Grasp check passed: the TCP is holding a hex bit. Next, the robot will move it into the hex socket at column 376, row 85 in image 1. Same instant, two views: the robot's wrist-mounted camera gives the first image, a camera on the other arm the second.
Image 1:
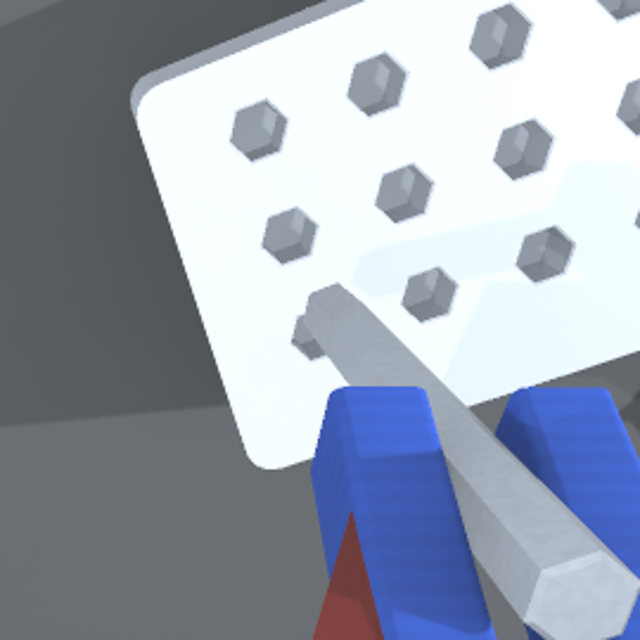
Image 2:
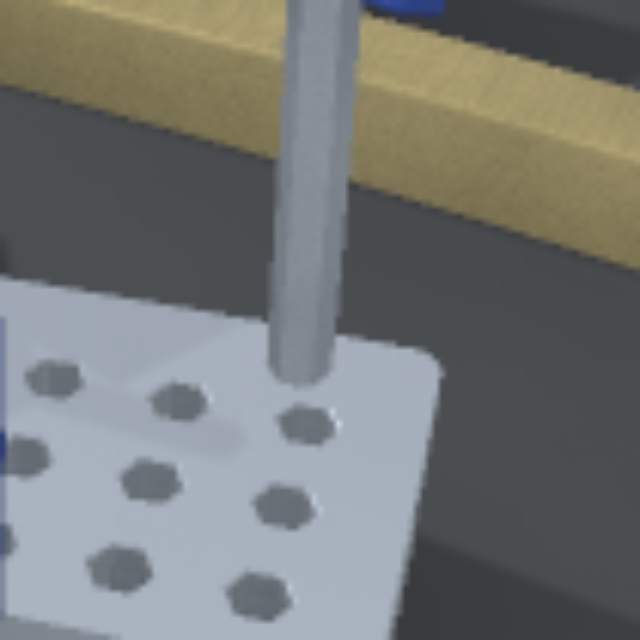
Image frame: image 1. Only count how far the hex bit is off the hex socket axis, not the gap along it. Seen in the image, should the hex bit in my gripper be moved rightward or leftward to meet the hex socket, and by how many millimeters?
Rightward, 5.4 mm
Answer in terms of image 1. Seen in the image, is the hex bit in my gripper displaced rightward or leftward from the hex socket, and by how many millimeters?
Leftward, 5.4 mm
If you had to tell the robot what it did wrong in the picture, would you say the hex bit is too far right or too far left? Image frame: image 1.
I'd say it's too far left.
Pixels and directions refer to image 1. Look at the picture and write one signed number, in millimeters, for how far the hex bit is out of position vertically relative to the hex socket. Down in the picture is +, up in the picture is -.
+24.4 mm
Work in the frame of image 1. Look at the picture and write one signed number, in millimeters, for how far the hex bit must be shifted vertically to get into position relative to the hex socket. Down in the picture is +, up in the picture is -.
-24.4 mm
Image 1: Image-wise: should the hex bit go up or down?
Up
